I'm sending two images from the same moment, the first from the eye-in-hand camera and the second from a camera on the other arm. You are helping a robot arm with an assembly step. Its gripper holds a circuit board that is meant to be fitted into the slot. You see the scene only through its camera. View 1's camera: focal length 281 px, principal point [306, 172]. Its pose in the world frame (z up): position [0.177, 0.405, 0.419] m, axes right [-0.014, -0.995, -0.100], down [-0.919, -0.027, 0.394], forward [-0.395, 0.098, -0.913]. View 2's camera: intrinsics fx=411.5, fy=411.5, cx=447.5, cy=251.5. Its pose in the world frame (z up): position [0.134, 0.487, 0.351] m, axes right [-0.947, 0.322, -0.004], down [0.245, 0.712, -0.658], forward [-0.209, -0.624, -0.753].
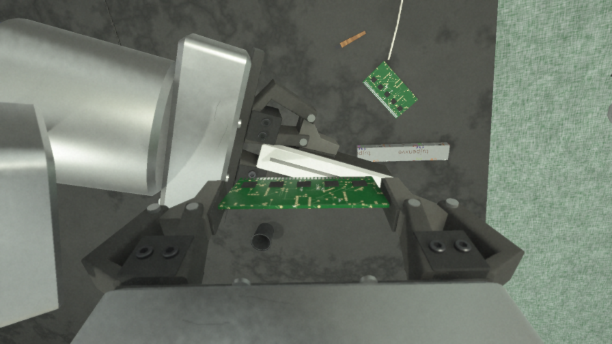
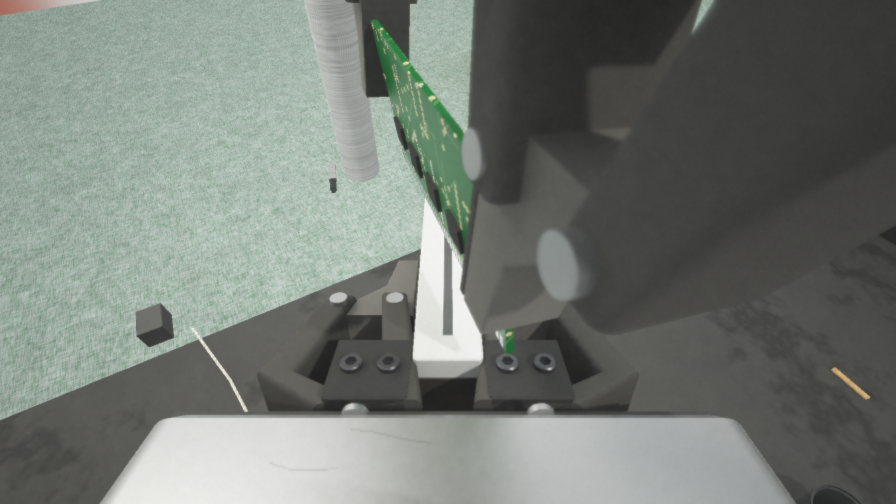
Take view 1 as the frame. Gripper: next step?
Tilt the circuit board's back end 3 deg right and 10 deg farther from the camera, pivoting on its leading end. Turn it 19 deg clockwise, as seen from its back end. Move the circuit board 14 mm right and 8 mm farther from the camera. Then push it straight in.

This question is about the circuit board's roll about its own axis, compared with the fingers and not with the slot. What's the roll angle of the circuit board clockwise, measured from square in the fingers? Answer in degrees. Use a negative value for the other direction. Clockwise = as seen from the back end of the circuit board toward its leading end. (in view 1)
-1
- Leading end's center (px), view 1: [305, 178]
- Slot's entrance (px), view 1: [328, 175]
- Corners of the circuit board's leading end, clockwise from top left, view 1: [243, 177], [369, 176], [369, 178], [243, 180]
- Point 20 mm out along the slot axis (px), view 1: [332, 191]
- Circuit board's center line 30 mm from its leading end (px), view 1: [303, 199]
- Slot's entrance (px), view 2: [447, 235]
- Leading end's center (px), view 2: [445, 231]
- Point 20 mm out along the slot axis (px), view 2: [447, 176]
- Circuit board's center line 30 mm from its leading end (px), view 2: [425, 121]
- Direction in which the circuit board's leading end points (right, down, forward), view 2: [0.13, 0.67, 0.73]
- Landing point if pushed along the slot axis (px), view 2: [446, 271]
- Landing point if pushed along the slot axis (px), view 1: [304, 167]
